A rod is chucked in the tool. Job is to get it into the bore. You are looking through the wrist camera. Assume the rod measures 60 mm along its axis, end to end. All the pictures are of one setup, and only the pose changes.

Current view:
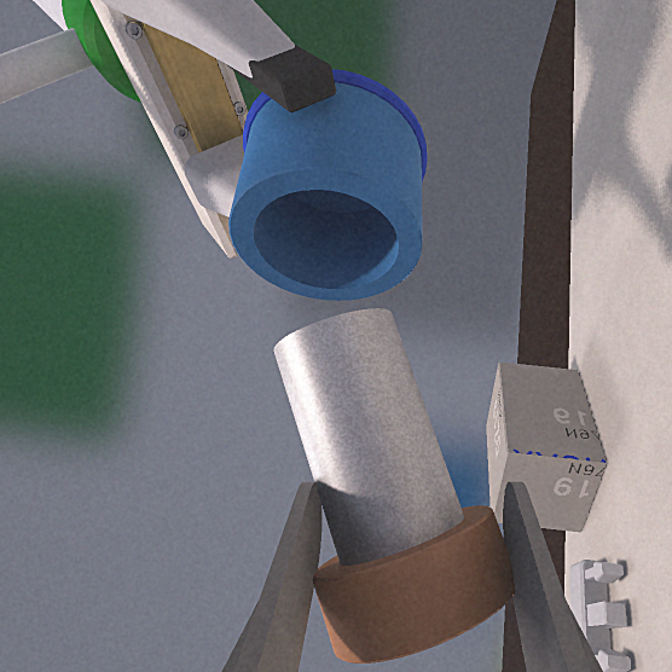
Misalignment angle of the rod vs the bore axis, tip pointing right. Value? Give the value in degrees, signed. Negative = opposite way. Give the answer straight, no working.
-23

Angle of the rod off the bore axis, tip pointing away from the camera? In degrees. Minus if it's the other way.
-17

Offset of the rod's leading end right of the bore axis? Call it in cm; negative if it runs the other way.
0.35
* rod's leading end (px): (334, 333)

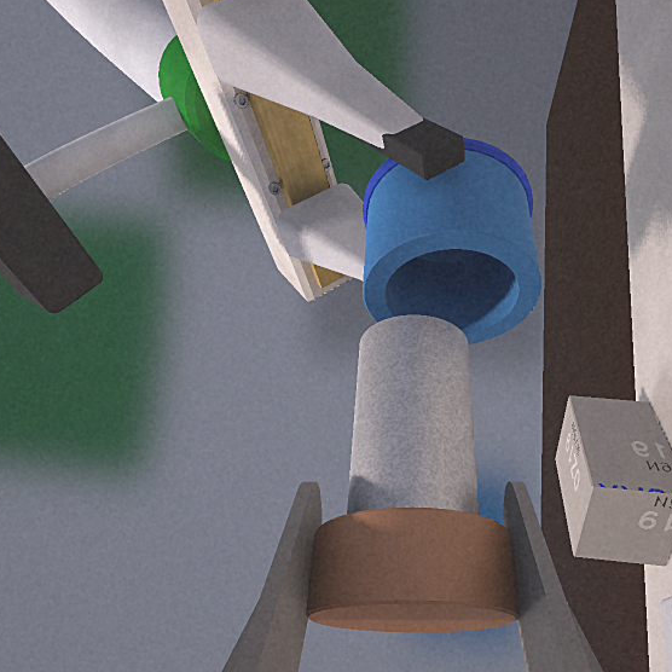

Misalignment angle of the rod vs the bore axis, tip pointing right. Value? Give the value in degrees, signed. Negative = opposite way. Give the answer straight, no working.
0

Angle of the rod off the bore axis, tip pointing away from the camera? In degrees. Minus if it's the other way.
0

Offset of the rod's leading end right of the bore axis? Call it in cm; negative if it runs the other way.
-0.94
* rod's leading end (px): (414, 348)

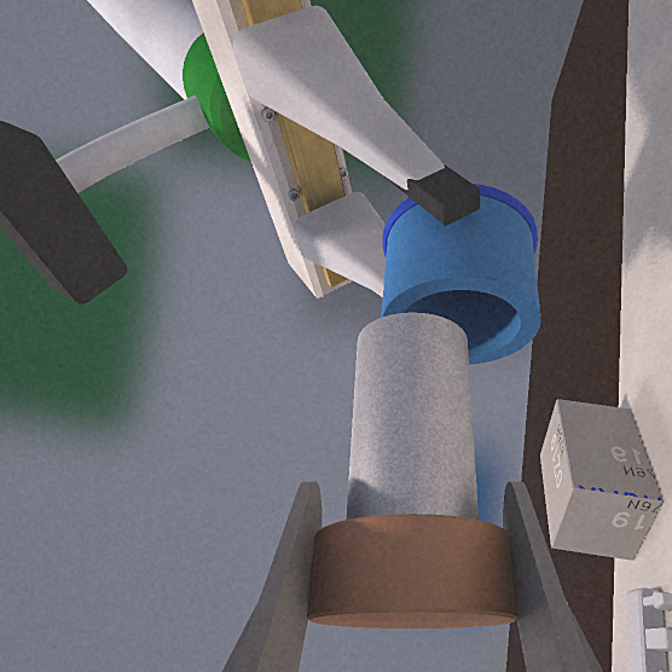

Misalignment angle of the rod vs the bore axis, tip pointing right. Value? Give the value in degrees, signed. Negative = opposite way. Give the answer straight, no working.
-2

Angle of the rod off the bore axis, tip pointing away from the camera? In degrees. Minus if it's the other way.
0

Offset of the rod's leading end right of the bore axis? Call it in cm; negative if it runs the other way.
-1.21
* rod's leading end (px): (412, 344)

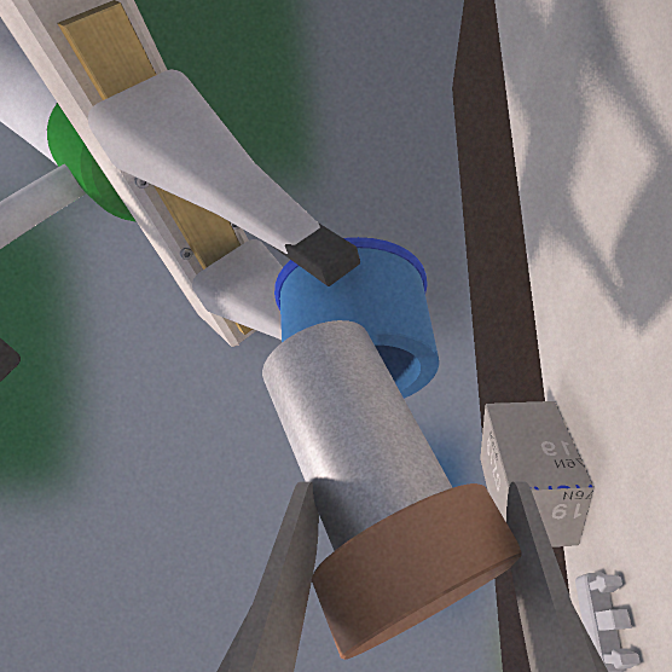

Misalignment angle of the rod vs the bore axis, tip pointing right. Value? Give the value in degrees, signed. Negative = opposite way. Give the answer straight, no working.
-18

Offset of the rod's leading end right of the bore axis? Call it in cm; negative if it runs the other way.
-1.11
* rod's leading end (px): (317, 358)

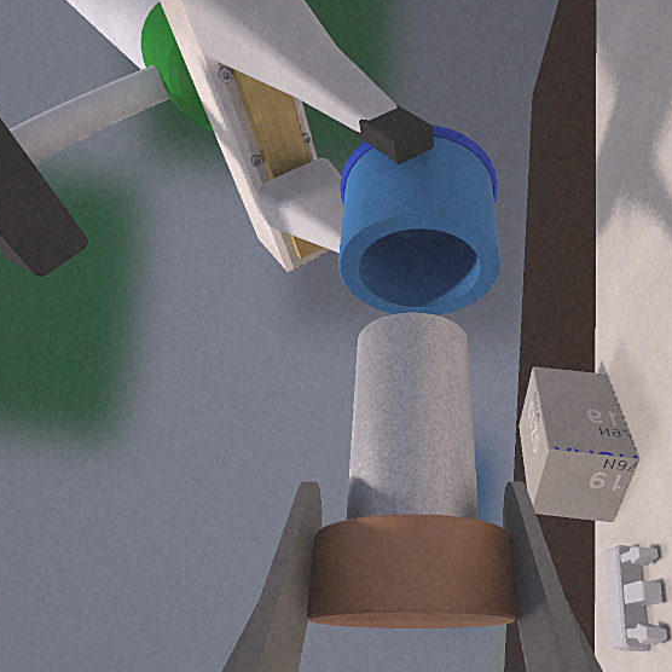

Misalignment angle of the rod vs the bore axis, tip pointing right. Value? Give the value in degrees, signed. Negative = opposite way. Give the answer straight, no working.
0

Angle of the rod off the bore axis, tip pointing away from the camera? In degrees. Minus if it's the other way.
0

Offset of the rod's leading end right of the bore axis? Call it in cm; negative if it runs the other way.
-0.17
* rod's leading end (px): (412, 344)

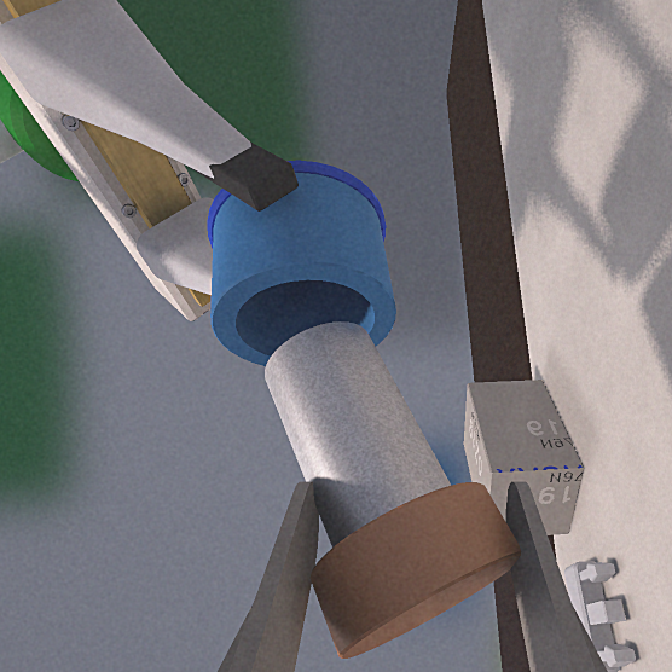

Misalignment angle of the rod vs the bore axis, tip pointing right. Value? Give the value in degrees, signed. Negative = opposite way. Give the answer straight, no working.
-17

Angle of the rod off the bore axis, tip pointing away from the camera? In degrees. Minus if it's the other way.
3

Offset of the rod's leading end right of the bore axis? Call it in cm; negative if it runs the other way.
0.21
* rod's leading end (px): (319, 359)

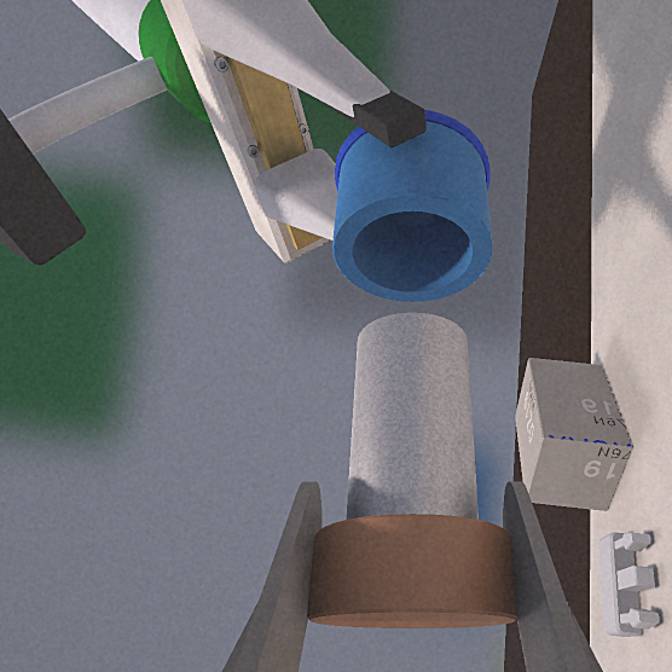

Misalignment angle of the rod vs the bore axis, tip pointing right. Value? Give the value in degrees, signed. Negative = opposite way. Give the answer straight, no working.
0

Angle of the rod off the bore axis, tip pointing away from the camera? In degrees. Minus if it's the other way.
0

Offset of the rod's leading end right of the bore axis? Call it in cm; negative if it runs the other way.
0.00
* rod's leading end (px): (412, 344)

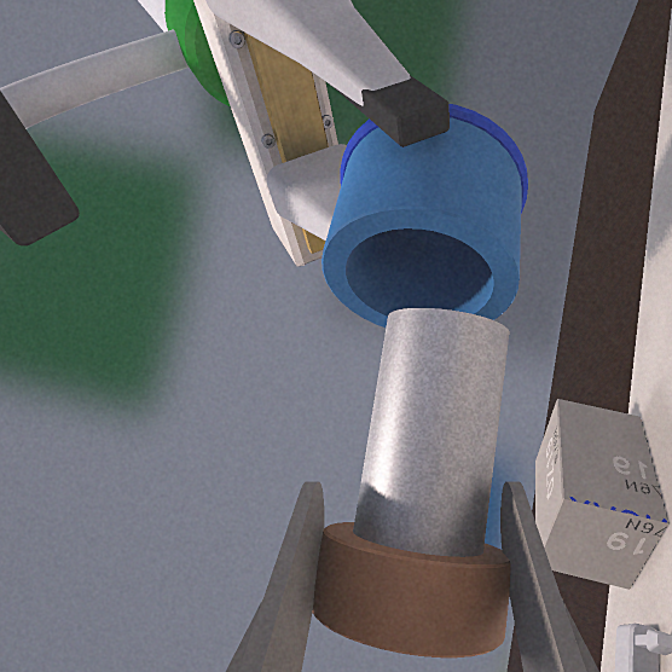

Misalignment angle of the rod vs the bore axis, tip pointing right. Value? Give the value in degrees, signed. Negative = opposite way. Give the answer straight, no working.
1

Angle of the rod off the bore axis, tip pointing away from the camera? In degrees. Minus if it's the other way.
-21

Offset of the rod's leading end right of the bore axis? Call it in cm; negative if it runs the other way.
0.76
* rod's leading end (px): (448, 326)
